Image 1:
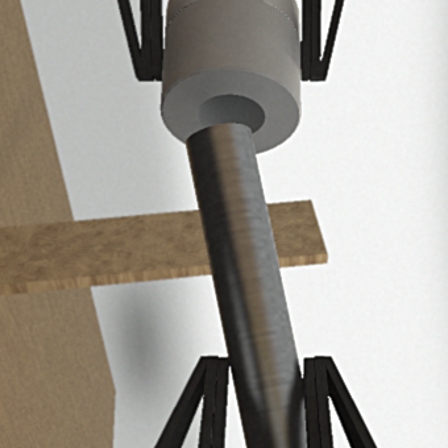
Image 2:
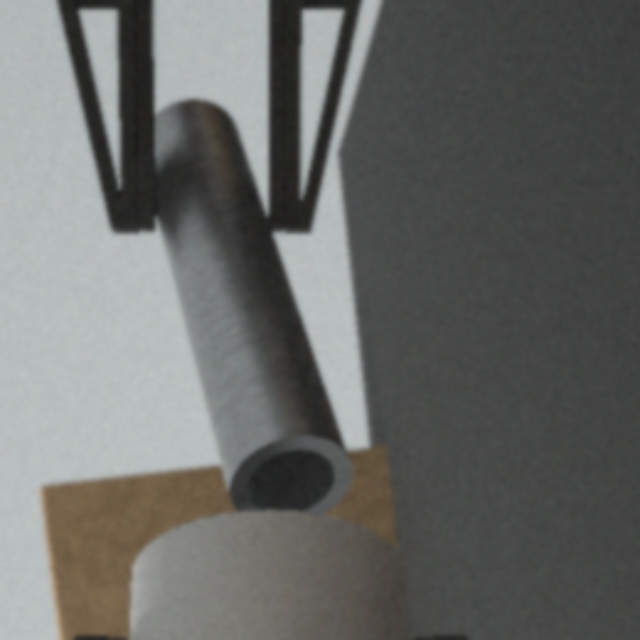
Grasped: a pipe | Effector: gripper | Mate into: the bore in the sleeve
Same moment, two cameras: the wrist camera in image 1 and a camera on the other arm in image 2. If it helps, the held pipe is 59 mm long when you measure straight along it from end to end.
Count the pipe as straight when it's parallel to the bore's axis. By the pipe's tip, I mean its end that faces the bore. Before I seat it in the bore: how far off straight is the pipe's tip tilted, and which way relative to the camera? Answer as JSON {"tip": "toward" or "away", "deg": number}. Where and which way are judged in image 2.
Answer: {"tip": "toward", "deg": 14}
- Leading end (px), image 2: [291, 483]
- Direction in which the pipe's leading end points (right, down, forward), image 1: [-0.20, -0.98, 0.09]
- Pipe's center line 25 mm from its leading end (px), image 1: [245, 269]
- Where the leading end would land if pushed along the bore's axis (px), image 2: [291, 555]
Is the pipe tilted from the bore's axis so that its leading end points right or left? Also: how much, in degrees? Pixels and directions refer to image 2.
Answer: 12 degrees right
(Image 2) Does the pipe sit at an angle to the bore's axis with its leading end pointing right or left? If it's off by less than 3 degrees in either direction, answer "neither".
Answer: Right
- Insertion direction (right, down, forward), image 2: [0.00, 0.92, -0.39]
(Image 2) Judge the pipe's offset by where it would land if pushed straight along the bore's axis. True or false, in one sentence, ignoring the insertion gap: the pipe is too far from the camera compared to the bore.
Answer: False, it is not too far from the camera.
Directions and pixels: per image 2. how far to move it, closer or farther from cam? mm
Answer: farther, 4.3 mm
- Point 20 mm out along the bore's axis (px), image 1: [229, 207]
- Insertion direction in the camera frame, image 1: [0.00, -0.94, 0.34]
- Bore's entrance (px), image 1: [231, 117]
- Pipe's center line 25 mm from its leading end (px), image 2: [242, 321]
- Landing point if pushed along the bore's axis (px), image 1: [219, 102]
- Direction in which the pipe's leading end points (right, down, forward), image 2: [0.20, 0.78, -0.59]
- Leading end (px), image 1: [218, 138]
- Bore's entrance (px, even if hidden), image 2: [270, 575]
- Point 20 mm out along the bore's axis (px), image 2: [270, 404]
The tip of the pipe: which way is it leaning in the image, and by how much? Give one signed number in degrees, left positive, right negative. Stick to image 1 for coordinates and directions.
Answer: 13°
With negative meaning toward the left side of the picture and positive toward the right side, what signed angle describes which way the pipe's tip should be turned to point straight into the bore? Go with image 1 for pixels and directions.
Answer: +13°
